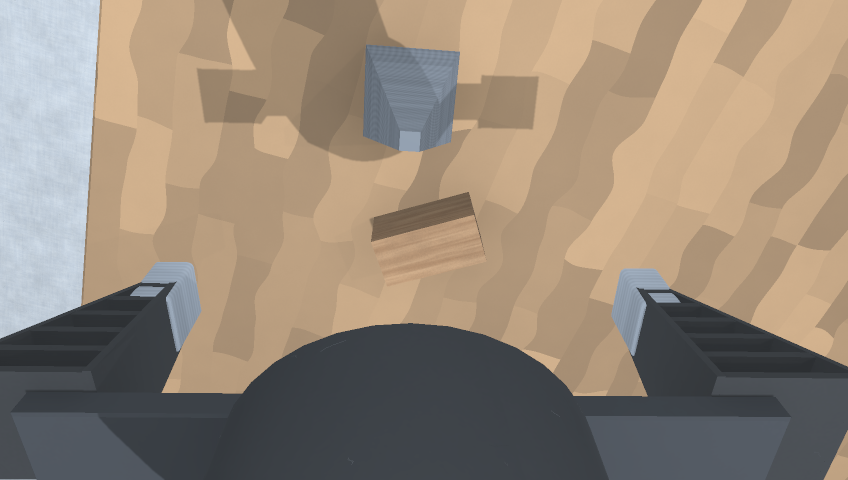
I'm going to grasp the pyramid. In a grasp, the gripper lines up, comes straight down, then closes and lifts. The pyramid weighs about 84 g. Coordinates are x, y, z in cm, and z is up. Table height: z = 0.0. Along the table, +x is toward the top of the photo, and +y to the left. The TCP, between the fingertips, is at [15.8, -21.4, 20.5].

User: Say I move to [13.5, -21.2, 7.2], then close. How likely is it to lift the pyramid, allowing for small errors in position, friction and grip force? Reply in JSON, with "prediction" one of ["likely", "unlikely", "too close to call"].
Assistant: {"prediction": "unlikely"}

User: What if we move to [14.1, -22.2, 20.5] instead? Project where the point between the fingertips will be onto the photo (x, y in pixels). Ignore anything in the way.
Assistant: [438, 341]

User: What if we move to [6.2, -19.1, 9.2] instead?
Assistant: [366, 332]

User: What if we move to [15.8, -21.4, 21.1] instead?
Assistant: [408, 304]

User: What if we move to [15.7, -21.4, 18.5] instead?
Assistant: [409, 259]

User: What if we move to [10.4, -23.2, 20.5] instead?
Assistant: [472, 439]

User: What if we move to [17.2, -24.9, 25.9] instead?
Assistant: [612, 393]

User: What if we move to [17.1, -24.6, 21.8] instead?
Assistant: [546, 272]

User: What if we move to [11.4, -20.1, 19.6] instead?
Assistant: [368, 396]
